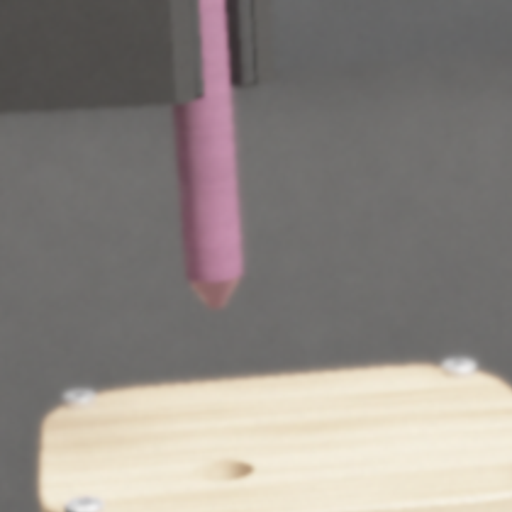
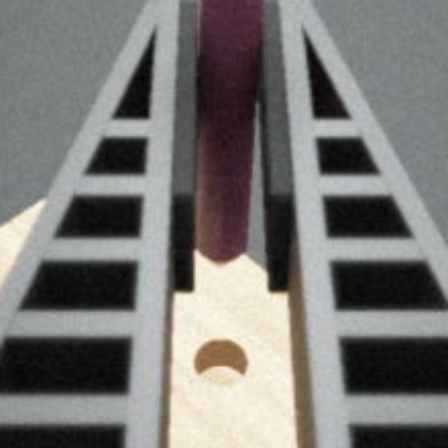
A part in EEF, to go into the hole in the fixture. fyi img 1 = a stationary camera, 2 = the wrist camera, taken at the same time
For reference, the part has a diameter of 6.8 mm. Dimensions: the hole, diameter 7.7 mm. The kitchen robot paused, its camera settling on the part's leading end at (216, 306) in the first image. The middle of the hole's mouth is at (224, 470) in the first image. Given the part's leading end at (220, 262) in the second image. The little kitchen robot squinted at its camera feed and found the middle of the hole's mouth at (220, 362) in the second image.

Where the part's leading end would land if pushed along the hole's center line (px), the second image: (219, 362)
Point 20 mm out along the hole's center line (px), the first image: (215, 316)
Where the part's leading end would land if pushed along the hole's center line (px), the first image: (225, 470)
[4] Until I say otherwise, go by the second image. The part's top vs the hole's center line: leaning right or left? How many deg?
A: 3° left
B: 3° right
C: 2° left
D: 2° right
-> D
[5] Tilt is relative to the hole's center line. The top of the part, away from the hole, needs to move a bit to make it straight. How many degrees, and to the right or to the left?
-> 2° to the left
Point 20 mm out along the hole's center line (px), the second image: (221, 268)
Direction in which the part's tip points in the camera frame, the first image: [0.09, 0.92, 0.38]
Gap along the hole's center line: 21.1 mm
